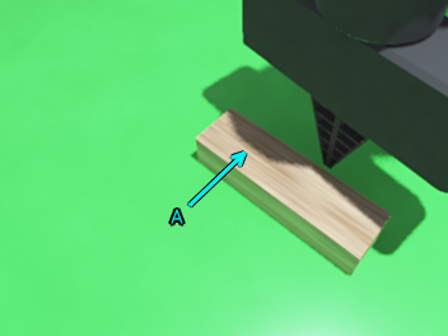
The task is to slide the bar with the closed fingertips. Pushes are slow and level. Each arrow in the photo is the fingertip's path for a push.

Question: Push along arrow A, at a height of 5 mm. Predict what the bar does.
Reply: It slides, and turns clockwise by about 25° (seen from above).
